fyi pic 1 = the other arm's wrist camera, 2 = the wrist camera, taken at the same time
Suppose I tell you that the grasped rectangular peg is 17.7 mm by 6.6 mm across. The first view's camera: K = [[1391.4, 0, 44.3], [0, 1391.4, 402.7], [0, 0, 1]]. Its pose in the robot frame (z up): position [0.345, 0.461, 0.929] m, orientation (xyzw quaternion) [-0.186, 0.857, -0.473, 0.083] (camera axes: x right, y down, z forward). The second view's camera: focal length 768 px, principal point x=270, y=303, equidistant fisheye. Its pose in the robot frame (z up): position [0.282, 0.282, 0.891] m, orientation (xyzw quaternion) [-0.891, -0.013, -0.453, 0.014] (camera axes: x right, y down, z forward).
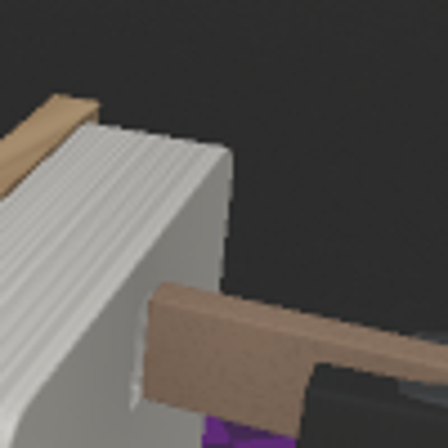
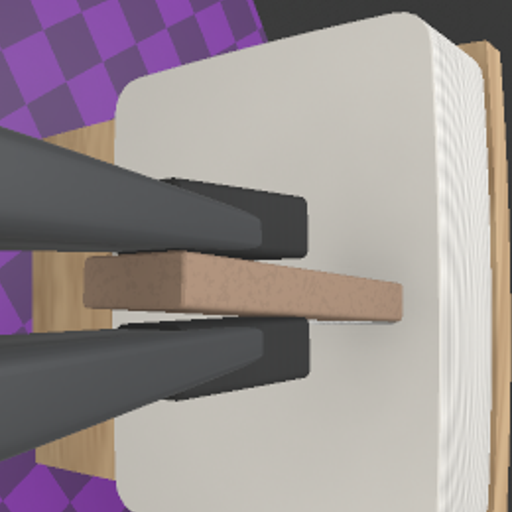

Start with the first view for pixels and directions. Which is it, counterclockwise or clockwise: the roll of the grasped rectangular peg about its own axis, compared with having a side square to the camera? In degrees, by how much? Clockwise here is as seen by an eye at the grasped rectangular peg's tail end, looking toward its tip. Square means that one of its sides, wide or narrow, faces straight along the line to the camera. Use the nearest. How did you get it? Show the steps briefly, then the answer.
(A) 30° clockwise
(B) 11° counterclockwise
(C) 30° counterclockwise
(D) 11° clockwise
Across its tip, its midline runs from x=147, y=390 to x=156, y=287
Square to the camera, that would run from x=137, y=396 to x=165, y=282
So it's rolled about 30° counterclockwise
Answer: C
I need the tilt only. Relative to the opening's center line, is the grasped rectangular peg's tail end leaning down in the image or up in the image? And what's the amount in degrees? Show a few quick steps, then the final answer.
Tip at x=151, y=340
20 mm back along its center line: x=280, y=371
If it were straight, that would be at x=281, y=369
The difference has a component of 2.5 px down in the image
At about 6.87 px/mm, that's 2.5 / 6.87 = 0.4 mm
Its tail end leans asin(0.4 / 20) = 1° that way, so its tip points up in the image
Answer: 1° down
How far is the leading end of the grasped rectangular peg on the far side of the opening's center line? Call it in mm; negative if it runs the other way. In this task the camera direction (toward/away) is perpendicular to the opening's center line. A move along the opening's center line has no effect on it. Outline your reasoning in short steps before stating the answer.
The first view: tip at x=151, y=340, opening at x=142, y=350
The second view: tip at x=358, y=302, opening at x=351, y=303
Let g be the gap along the axis, d the offset away from the first view's camera, and s the offset downward in the first view
s ≈ -1.9 mm
In the first view it looks 1.0 mm out along the axis: 0.97 g + 0.24 d = 1.0
In the second view it looks -0.3 mm across the axis (down is positive): 0.87 d - 0.49 s = -0.3
Solving: g = 1.4 mm, d = -1.4 mm
Answer: -1.4
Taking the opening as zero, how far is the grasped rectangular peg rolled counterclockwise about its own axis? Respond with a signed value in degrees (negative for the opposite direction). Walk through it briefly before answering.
Across its tip, its midline runs from x=147, y=390 to x=156, y=287
Matched to the opening, that would run from x=147, y=389 to x=156, y=288
So it's rolled about 1° clockwise
Answer: -1
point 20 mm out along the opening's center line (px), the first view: x=270, y=379
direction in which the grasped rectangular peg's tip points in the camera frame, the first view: [-0.91, -0.24, 0.33]
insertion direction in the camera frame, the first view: [-0.93, -0.23, 0.30]
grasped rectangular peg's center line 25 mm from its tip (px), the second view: x=275, y=294
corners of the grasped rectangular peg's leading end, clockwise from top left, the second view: x=316, y=284, x=403, y=283, x=403, y=321, x=315, y=320
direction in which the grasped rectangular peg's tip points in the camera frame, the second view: [0.59, 0.05, 0.81]
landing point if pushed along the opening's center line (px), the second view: x=362, y=302
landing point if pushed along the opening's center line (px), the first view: x=142, y=338
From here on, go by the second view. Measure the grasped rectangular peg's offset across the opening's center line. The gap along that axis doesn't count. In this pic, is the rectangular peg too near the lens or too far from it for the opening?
Too near
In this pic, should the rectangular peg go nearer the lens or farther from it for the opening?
Farther
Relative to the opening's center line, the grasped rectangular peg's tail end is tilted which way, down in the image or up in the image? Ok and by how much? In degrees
2° up
